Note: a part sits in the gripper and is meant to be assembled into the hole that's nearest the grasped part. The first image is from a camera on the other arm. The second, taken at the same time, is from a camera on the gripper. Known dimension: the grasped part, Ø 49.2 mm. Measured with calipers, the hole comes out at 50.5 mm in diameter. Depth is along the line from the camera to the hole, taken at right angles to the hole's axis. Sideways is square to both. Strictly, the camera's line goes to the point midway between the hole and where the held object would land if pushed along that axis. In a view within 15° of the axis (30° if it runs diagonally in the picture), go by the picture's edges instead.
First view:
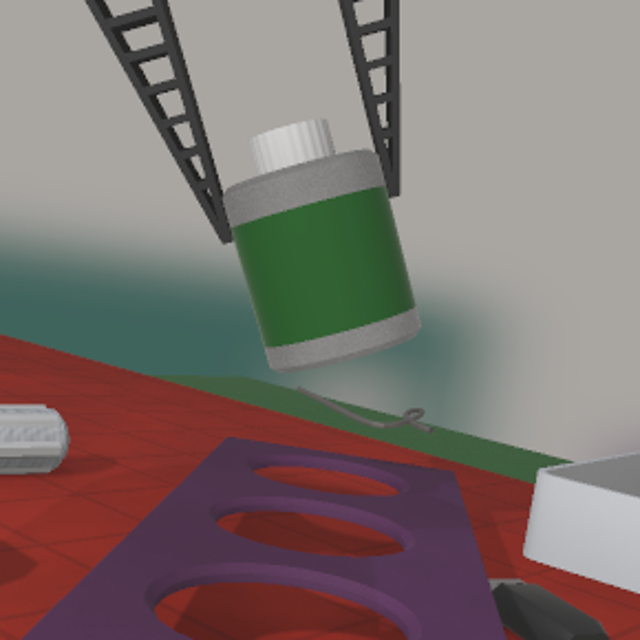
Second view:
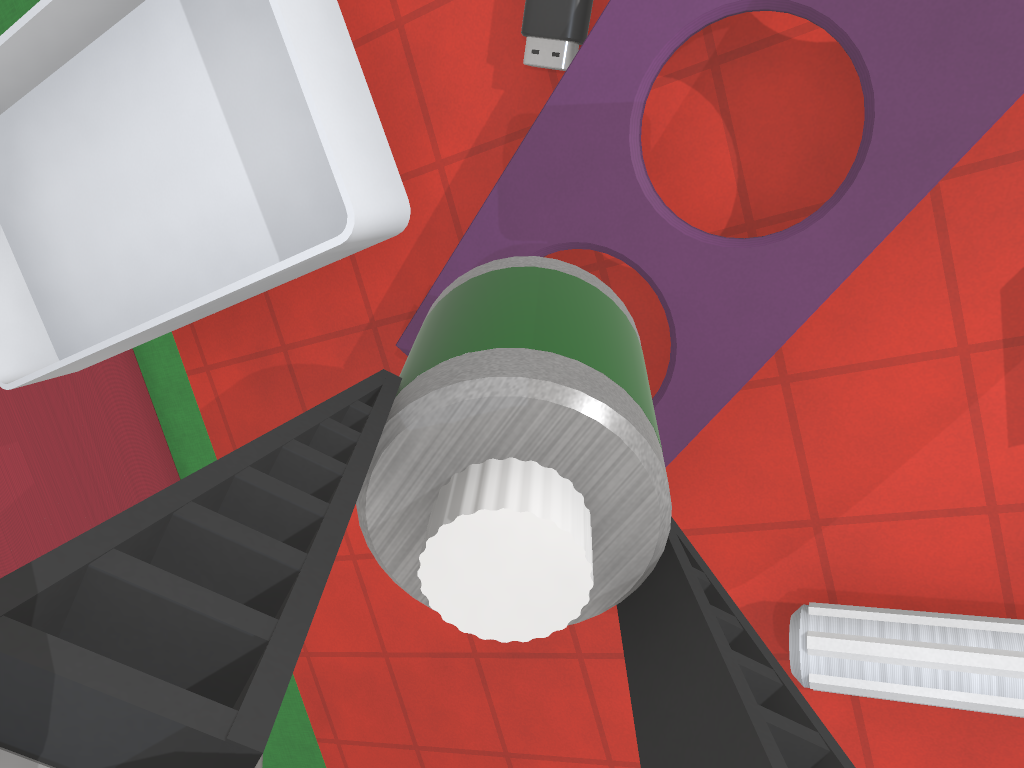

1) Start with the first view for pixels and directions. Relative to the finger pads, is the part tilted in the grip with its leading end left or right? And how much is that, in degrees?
0 deg

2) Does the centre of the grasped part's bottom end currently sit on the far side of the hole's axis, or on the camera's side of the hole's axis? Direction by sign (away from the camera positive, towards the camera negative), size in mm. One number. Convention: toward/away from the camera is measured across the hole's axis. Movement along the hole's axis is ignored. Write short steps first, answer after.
The first view: leading end at (346, 352), hole at (328, 473)
The second view: leading end at (529, 359), hole at (577, 342)
Let g be the gap along the axis, d the offset away from the first view's camera, and s the offset to the right in the first view
s ≈ 0.2 mm
In the first view it looks 38.8 mm out along the axis: 0.98 g + 0.2 d = 38.8
In the second view it looks 11.0 mm out along the axis: 0.4 g + 0.86 d + 0.32 s = 11.0
Solving: g = 40.9 mm, d = -6.3 mm
=> -6.3

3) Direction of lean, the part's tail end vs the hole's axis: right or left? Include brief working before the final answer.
Leading end at (346, 352)
50 mm back along its center line: (304, 194)
If it were straight, that would be at (370, 190)
The difference has a component of 64.7 px left
At about 3.27 px/mm, that's 64.7 / 3.27 = 19.8 mm
Its tail end leans asin(19.8 / 50) = 23° that way, so its leading end points right
=> Left

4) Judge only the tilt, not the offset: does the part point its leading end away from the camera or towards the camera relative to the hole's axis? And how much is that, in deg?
2 deg away
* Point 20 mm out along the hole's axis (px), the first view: (336, 414)
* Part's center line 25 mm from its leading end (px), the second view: (522, 417)
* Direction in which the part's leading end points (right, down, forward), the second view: [0.07, -0.47, 0.88]
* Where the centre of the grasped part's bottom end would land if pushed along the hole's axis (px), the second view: (589, 324)
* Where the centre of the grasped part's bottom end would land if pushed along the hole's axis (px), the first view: (328, 478)

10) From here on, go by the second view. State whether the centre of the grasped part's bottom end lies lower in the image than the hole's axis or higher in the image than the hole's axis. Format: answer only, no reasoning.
Higher
